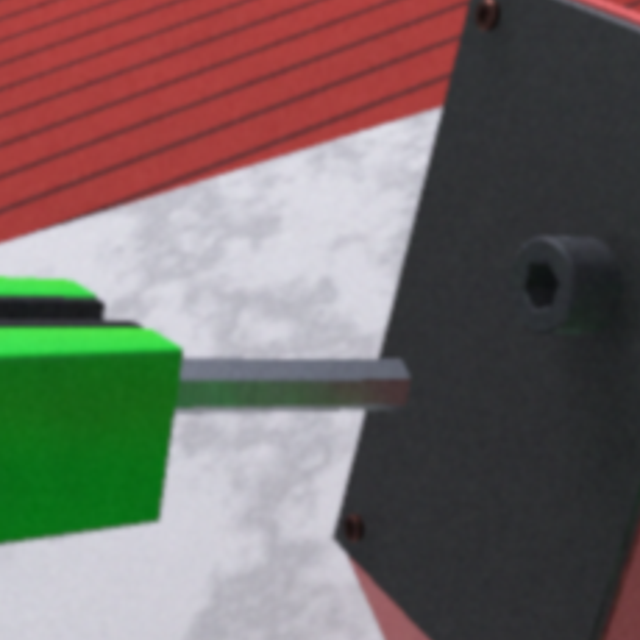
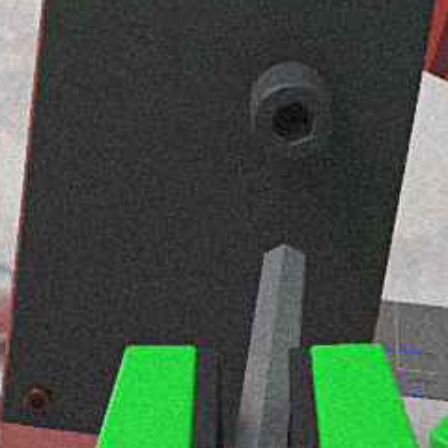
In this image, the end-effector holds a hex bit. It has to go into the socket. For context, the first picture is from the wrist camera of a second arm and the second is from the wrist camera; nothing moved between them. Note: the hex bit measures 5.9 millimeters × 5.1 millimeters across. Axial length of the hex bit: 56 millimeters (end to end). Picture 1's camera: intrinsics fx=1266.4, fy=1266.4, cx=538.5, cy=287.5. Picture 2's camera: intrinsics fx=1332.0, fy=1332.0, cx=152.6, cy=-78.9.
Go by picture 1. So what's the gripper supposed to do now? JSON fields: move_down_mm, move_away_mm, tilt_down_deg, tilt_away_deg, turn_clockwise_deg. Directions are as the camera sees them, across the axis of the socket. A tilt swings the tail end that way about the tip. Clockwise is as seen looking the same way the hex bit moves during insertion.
{"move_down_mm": -10.6, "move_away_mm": -5.5, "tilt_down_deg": 3, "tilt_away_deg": -5, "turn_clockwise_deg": 10}
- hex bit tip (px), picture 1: (399, 384)
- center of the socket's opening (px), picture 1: (539, 285)
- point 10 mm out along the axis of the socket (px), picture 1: (473, 286)
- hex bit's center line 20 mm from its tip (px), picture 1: (229, 385)
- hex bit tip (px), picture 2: (285, 263)
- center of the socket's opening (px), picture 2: (293, 123)
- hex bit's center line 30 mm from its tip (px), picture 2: (267, 401)
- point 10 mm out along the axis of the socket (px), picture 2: (297, 154)
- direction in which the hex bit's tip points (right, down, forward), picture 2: [0.16, -0.23, 0.96]
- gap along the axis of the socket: 16.6 mm
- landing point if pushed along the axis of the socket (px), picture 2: (279, 203)
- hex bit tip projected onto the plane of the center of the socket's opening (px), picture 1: (511, 376)

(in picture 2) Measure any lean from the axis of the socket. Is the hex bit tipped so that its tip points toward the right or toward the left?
Its tip points toward the right.

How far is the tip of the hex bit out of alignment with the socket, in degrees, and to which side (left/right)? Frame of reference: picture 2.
5.9 degrees, right
